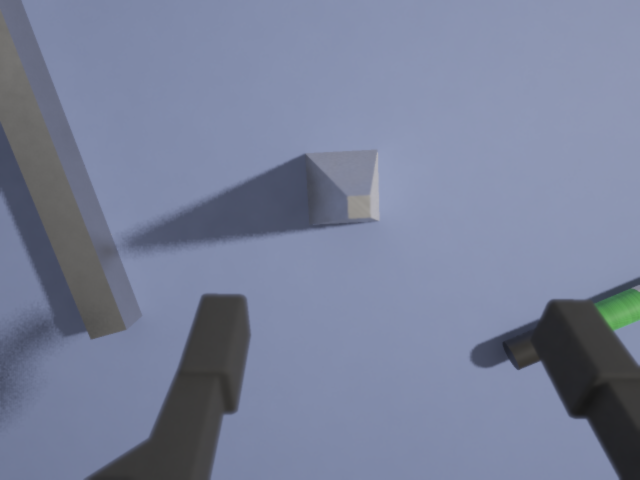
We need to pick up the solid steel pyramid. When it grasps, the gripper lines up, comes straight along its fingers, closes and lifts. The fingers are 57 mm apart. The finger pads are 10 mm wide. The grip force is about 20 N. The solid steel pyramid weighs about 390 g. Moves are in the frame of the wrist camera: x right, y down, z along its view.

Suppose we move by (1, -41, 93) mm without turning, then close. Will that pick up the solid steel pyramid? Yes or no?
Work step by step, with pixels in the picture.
Open fingertips: (288, 177) and (425, 180)
Their height above the table: 44 mm
Way in: clear.
The fingers overlap it by 38 mm from their tips.
Width at the pads: 23 mm
Once gripped, the pads press on it about 10° from head-on.
Weight: about 390 g
Center of mass: (346, 191)
The pads can hold that.
Answer: Yes
